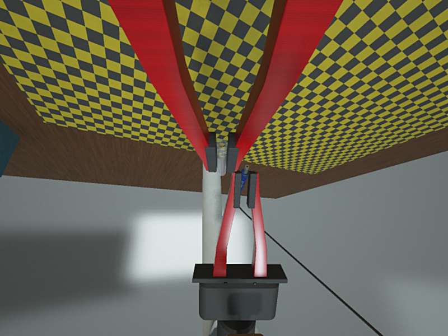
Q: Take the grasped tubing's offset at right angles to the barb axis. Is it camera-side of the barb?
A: Yes.

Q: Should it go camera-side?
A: No.

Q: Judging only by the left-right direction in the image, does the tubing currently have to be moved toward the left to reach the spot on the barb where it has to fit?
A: No

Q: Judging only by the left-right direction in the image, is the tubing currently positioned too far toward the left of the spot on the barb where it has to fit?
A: Yes
